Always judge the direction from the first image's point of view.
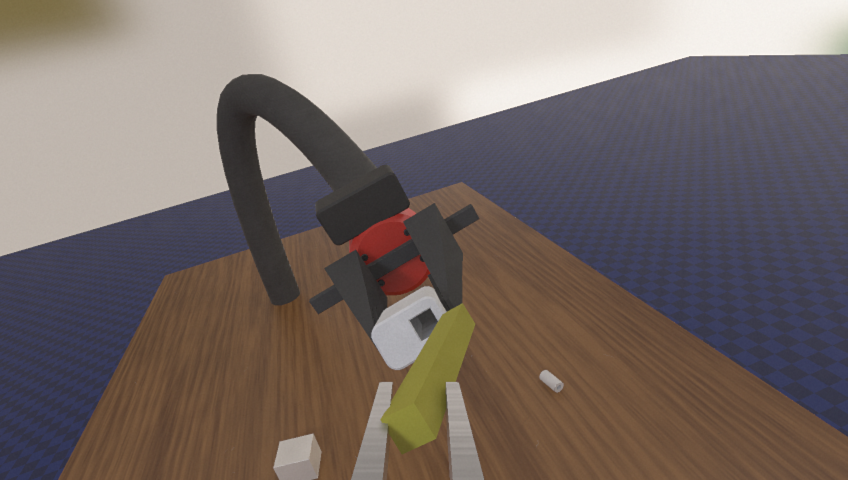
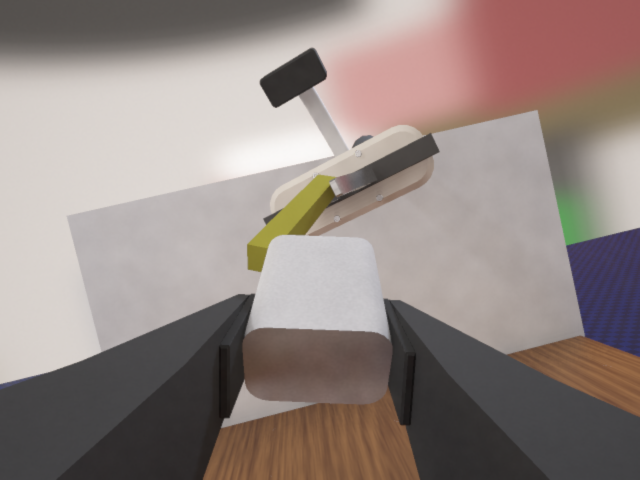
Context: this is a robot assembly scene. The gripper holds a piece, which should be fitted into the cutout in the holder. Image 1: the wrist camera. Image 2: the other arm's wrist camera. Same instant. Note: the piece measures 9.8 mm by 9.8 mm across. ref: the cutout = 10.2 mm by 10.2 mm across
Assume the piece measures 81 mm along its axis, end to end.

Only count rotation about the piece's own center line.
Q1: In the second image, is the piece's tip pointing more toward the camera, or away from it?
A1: Toward

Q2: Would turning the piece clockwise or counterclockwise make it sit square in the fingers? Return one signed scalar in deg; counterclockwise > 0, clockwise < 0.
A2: -32

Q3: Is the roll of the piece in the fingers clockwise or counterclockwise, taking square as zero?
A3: Counterclockwise
